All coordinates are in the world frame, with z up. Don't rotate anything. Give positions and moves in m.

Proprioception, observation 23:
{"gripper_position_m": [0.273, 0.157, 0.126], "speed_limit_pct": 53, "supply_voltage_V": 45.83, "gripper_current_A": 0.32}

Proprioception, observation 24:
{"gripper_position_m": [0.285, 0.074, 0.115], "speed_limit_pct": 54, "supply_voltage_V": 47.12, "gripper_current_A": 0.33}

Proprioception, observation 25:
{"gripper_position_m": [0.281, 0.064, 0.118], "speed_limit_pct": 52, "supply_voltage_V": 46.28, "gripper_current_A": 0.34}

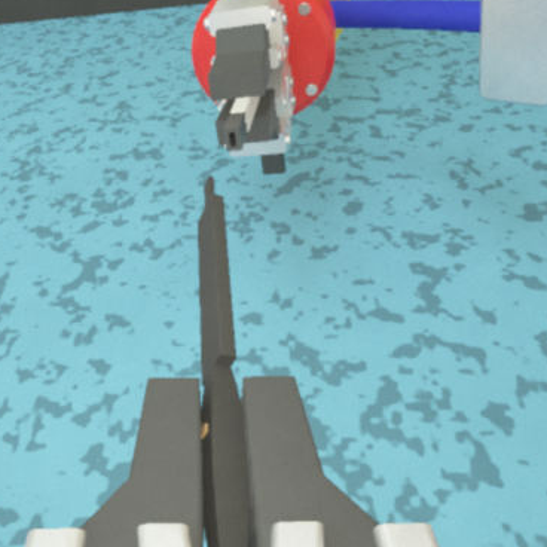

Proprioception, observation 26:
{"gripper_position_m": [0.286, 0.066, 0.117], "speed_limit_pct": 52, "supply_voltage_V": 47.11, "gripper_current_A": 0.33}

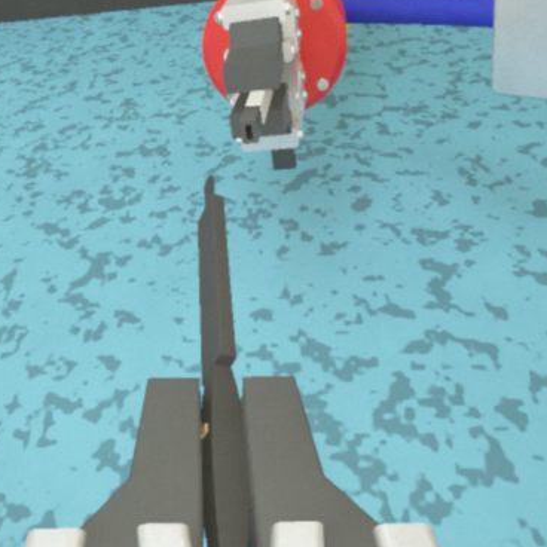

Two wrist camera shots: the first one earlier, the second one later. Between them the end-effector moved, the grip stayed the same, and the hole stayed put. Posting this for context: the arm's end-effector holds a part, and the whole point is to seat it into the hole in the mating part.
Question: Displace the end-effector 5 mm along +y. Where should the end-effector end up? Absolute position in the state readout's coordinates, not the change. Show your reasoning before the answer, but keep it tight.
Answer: Now at [0.286, 0.066, 0.117]
Move by [0.000, 0.005, 0.000]
x: 0.286 + 0.000 = 0.286
y: 0.066 + 0.005 = 0.071
z: 0.117 + 0.000 = 0.117
Answer: [0.286, 0.071, 0.117]
